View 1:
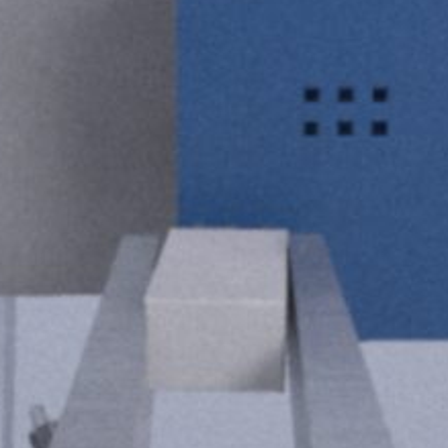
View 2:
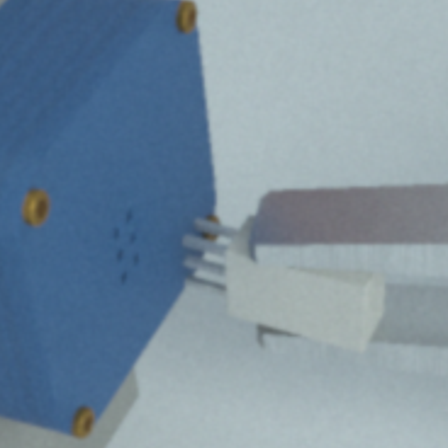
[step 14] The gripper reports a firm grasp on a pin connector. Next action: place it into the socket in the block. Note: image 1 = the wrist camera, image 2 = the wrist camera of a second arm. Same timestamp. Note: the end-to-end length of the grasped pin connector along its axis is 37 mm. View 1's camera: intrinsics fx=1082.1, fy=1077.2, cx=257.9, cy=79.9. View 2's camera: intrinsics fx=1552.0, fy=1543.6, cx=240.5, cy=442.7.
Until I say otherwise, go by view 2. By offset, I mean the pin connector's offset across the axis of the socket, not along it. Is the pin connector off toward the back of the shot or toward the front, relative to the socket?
Toward the back
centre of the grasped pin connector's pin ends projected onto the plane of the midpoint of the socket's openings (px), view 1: [232, 242]
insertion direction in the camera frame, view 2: [-0.92, -0.24, 0.32]
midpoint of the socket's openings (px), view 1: [345, 113]
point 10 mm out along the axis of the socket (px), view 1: [353, 127]
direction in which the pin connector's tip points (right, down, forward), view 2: [-0.92, -0.29, 0.27]
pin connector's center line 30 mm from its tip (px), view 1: [218, 322]
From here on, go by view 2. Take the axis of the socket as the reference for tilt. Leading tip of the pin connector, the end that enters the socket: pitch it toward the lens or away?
Away
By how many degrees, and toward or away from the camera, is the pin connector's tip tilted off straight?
2 degrees, toward the camera.
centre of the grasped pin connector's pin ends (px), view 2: [191, 252]
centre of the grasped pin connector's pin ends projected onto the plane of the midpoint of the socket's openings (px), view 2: [184, 250]
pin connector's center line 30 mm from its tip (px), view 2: [338, 292]
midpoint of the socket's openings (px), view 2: [127, 247]
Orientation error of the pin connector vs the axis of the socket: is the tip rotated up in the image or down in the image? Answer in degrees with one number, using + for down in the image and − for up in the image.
-3
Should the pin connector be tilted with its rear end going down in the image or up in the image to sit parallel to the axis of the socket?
up
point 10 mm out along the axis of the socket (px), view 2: [179, 258]
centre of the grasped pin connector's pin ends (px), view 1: [232, 245]
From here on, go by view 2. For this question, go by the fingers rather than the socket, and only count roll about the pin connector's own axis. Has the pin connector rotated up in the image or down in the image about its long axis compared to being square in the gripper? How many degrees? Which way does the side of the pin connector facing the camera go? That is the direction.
0°
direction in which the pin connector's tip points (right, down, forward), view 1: [0.03, -0.16, 0.99]
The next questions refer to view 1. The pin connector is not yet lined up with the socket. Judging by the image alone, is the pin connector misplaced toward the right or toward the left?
Toward the left
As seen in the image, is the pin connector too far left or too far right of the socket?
Too far left
